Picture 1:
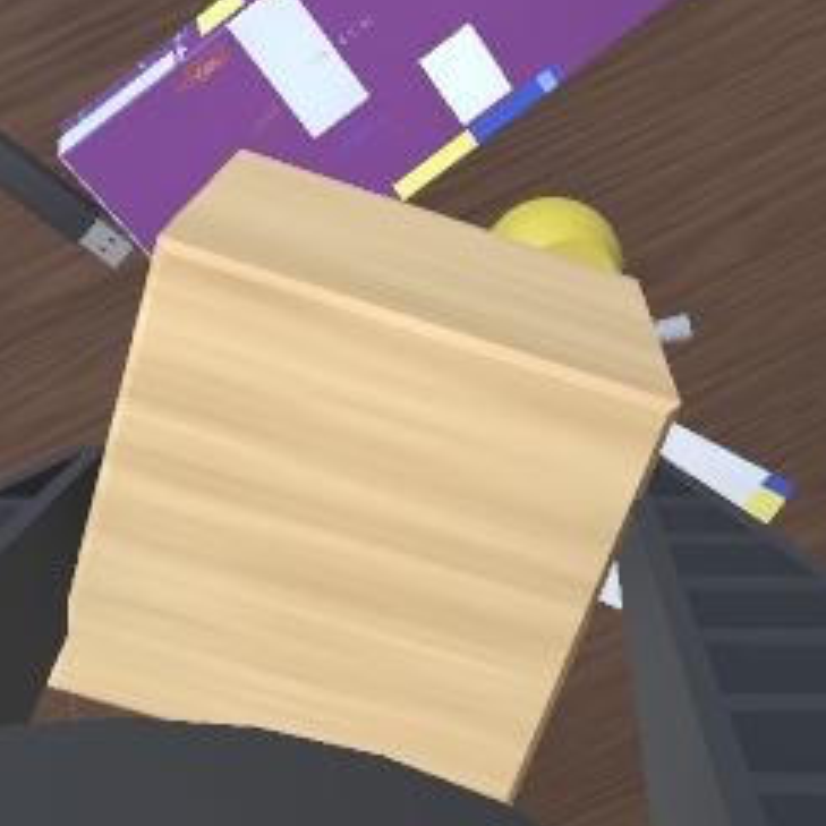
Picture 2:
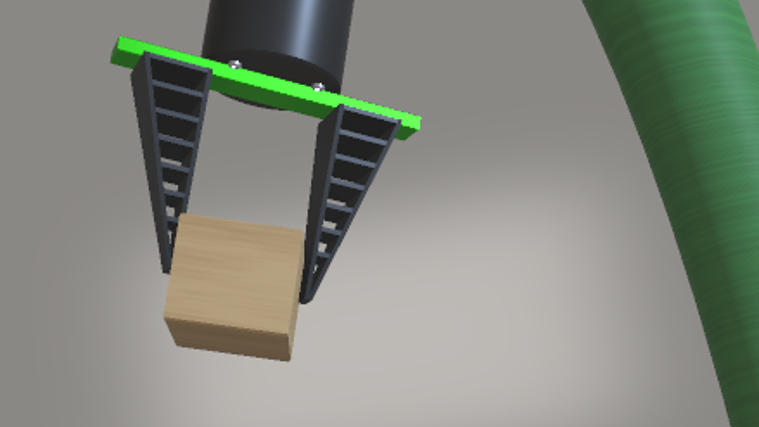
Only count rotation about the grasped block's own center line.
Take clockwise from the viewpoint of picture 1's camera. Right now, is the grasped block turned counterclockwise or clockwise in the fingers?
clockwise
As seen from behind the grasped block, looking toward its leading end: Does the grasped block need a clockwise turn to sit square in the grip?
no
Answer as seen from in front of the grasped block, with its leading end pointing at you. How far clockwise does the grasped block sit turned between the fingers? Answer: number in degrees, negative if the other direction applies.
-19
